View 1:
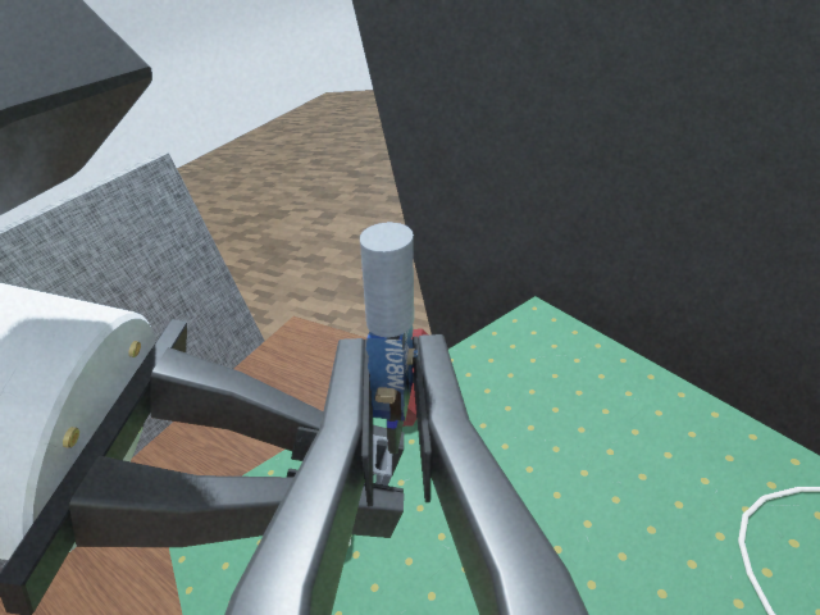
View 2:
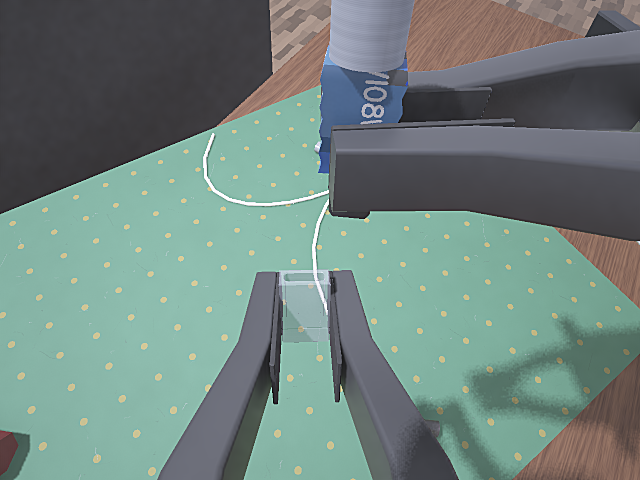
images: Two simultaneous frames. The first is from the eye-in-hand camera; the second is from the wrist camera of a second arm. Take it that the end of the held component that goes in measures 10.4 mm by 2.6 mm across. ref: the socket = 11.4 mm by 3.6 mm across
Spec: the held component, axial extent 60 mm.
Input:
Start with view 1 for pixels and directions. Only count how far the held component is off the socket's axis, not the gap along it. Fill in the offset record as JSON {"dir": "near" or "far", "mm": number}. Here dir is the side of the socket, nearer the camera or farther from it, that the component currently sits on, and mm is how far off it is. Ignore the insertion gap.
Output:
{"dir": "near", "mm": 11.2}

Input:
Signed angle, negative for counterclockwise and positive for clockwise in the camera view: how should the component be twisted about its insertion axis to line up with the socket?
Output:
-9°

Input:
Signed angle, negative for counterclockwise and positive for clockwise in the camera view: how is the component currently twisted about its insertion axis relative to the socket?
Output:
9°

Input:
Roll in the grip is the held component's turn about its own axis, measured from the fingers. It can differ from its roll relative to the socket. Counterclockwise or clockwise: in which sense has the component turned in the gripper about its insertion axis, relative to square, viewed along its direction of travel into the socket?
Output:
Clockwise

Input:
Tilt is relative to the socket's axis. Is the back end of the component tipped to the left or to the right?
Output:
left

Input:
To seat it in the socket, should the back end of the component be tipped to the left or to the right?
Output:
right

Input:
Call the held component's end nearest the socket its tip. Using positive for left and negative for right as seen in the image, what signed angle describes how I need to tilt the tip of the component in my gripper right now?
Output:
16°
